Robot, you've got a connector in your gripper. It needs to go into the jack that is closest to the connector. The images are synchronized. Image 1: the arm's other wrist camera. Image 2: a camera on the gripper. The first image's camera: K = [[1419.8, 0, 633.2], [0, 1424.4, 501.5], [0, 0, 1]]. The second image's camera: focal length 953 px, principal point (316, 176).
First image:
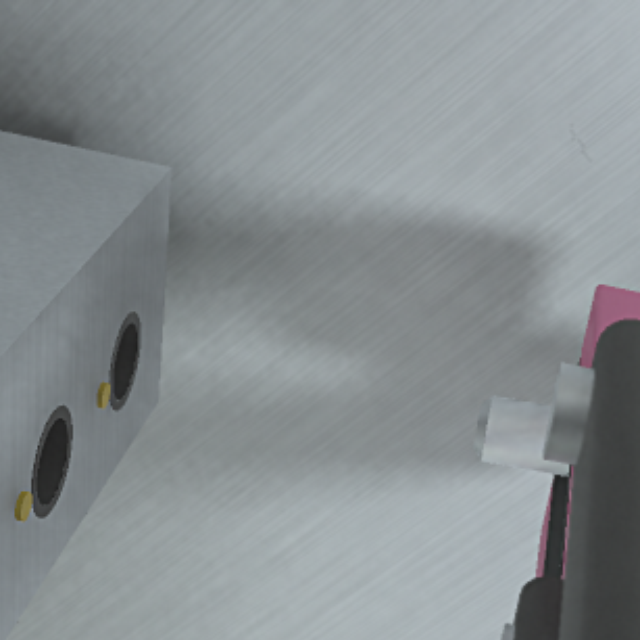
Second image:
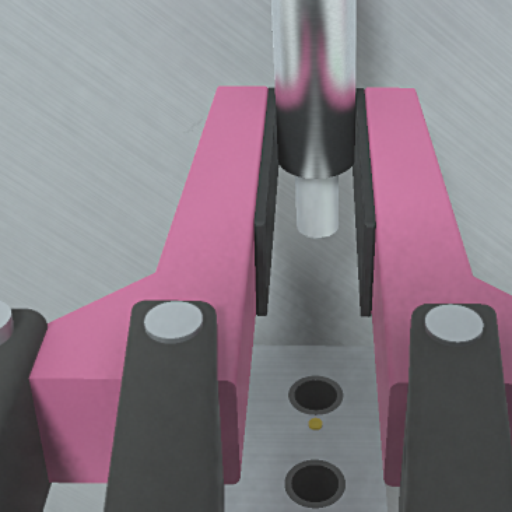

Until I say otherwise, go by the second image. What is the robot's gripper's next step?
Shift the connector 1 mm closer to the camera. Then guide it straight in.
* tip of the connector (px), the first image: (477, 426)
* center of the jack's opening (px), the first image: (125, 361)
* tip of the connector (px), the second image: (317, 230)
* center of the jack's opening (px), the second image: (315, 395)
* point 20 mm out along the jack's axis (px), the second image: (317, 285)
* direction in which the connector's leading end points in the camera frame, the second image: [0.02, 0.85, 0.52]
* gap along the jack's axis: 28 mm
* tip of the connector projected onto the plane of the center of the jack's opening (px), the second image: (315, 391)
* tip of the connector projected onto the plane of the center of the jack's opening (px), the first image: (128, 357)

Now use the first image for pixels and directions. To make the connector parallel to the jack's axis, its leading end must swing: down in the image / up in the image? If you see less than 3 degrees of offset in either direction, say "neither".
neither
